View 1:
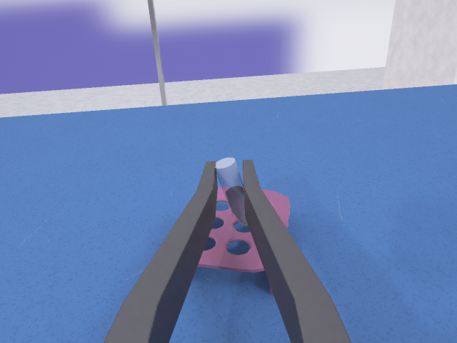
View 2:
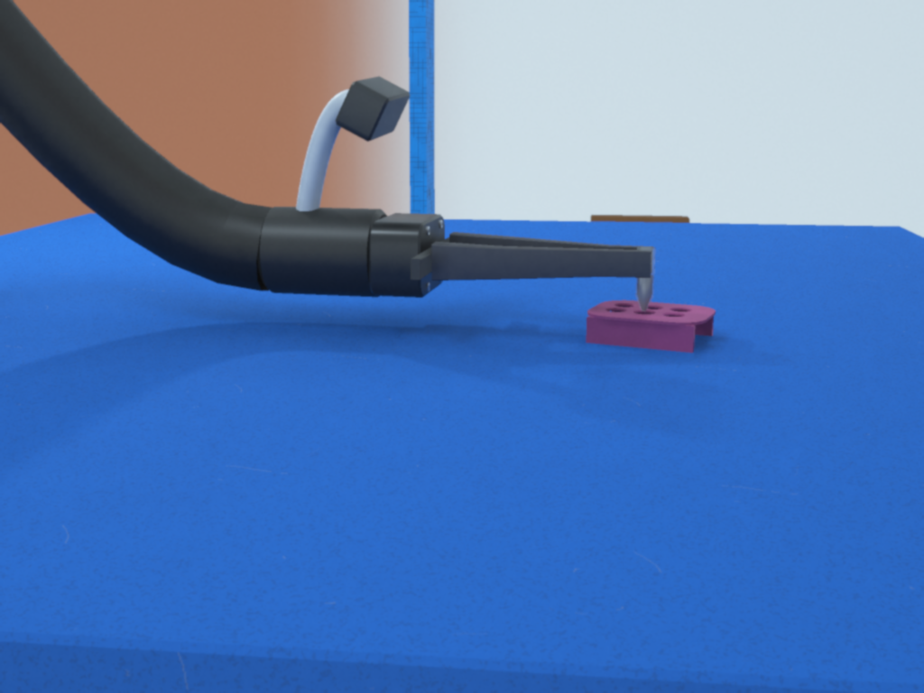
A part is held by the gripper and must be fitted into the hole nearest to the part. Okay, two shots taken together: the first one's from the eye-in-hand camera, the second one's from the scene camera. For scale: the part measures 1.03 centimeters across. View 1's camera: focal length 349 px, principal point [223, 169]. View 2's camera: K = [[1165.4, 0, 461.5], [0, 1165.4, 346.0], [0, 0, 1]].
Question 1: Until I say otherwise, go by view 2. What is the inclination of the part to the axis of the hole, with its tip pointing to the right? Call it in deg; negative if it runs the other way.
0

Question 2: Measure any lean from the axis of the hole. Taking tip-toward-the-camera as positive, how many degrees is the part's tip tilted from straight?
14 degrees

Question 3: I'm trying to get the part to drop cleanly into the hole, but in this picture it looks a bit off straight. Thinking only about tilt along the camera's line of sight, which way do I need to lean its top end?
Toward the camera

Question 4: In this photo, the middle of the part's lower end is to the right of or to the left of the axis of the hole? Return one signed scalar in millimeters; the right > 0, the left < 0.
-0.6

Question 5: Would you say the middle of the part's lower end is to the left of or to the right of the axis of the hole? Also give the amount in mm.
0.6 mm left

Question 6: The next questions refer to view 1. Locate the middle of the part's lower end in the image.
[245, 224]

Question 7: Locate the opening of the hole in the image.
[244, 224]

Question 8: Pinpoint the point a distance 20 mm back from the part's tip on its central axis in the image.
[234, 192]

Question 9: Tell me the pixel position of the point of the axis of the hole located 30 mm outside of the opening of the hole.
[243, 173]

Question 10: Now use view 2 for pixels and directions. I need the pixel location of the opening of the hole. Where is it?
[644, 312]

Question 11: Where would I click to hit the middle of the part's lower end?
[643, 311]

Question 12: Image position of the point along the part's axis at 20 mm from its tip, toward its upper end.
[645, 277]

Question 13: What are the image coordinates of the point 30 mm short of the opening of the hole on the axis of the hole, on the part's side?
[646, 260]

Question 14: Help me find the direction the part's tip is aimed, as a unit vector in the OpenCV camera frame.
[-0.05, 1.00, -0.02]

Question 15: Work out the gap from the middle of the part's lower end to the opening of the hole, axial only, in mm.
0.5

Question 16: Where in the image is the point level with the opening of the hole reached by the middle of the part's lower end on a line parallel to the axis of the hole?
[643, 312]

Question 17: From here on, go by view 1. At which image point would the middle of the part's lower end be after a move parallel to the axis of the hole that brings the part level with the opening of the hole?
[245, 225]
